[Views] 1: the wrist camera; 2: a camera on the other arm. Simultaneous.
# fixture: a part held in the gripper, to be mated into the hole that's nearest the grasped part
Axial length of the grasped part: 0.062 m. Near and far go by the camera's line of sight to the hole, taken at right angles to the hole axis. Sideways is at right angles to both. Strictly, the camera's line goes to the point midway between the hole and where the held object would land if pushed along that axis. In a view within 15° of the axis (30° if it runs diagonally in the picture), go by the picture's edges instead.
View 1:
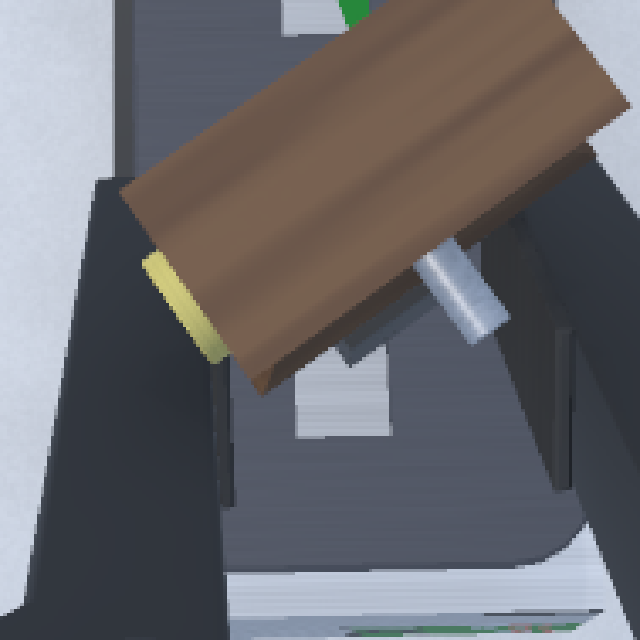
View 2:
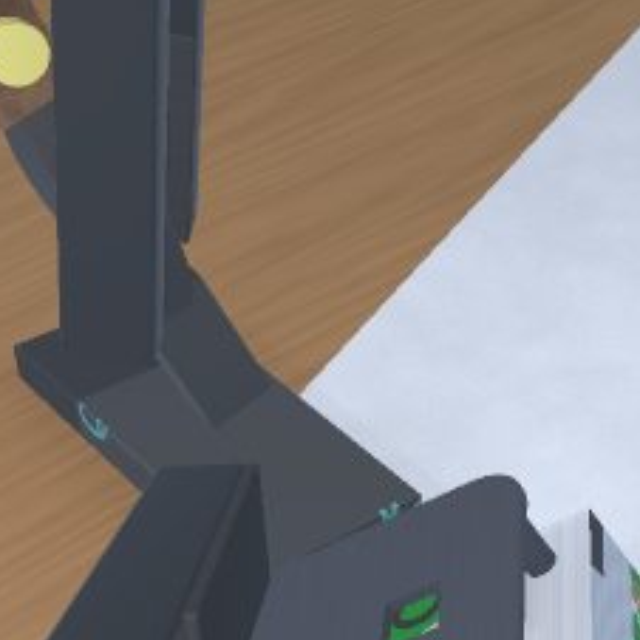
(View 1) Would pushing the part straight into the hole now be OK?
Not yet. Tilt the part's tail end 3.5 degrees to the right and 8.6 degrees toward the top of the picture, pivoting on its tip. Turn it 33.6 degrees clockwise, as seen from its tail end. Move the part 1.1 mm to the right and 1.6 mm toward the top of the picture. Then slide it straight in.
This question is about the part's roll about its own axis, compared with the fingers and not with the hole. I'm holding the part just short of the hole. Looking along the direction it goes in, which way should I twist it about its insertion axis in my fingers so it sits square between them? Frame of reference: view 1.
Clockwise
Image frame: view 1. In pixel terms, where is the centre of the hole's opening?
x=342, y=388
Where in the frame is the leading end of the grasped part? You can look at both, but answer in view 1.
x=362, y=289
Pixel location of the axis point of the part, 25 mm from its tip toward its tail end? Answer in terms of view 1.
x=366, y=247
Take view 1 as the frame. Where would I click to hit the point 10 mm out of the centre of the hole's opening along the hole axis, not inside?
x=349, y=365
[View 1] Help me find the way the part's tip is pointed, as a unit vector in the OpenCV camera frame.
[0.05, 0.20, 0.98]
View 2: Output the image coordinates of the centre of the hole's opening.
x=410, y=615
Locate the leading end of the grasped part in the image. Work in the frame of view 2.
x=230, y=395
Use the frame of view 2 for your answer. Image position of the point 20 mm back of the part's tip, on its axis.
x=147, y=273
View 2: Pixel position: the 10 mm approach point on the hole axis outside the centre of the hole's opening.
x=370, y=567
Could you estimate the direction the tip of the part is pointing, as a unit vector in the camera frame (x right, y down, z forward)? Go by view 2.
[0.35, 0.71, 0.61]
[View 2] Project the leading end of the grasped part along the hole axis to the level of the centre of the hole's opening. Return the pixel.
x=420, y=616
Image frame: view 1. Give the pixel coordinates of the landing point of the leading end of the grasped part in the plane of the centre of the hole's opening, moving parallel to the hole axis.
x=331, y=405
